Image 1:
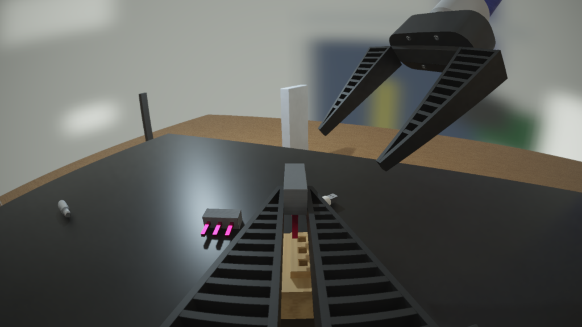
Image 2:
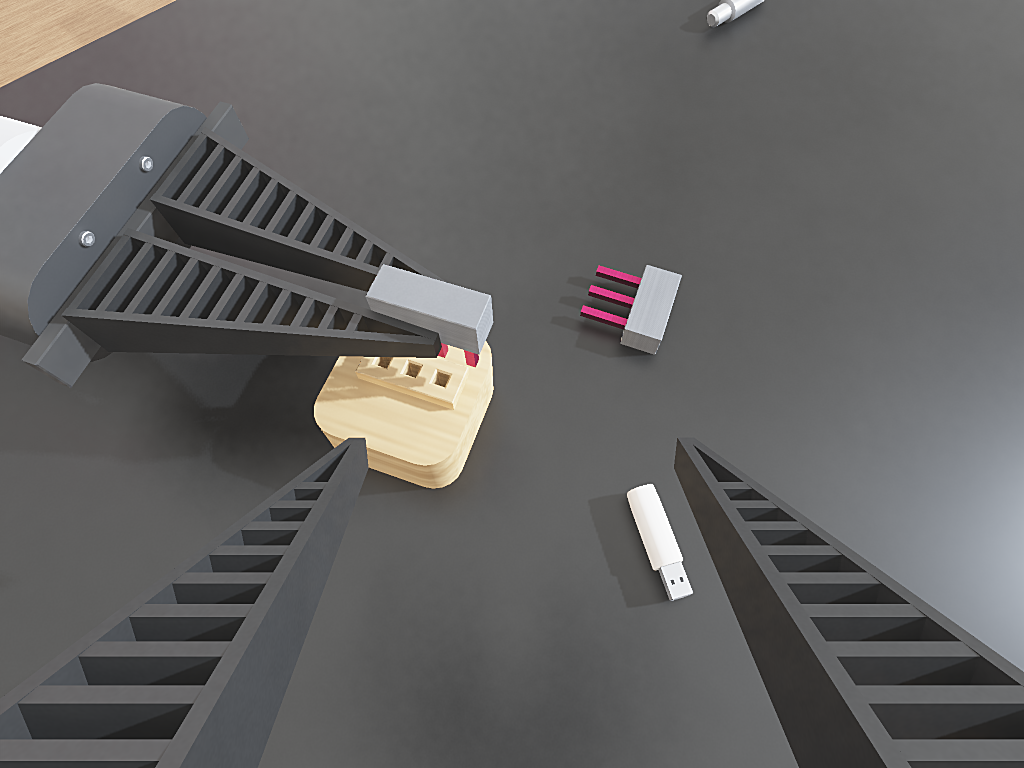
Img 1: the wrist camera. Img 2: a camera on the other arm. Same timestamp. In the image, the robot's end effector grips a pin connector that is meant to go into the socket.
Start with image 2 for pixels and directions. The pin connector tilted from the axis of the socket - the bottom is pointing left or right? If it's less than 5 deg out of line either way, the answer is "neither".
neither

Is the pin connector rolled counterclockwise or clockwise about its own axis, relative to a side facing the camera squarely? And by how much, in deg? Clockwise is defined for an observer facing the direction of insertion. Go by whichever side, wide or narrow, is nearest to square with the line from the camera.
35 deg clockwise

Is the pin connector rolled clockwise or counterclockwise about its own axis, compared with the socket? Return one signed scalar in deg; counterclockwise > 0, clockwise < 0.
0

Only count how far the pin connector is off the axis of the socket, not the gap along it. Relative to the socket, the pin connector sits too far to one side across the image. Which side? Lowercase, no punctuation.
right

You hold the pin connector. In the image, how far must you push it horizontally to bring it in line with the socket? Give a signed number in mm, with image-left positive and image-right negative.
+13 mm
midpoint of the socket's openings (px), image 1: (302, 250)
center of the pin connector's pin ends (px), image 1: (294, 225)
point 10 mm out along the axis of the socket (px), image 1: (302, 238)
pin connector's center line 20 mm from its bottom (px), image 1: (294, 200)
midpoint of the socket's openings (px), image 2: (411, 369)
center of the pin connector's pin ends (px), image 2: (442, 352)
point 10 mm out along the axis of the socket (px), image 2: (408, 356)
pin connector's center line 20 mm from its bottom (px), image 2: (435, 324)
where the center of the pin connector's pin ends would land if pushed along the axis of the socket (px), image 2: (445, 367)
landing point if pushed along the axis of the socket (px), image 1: (295, 239)
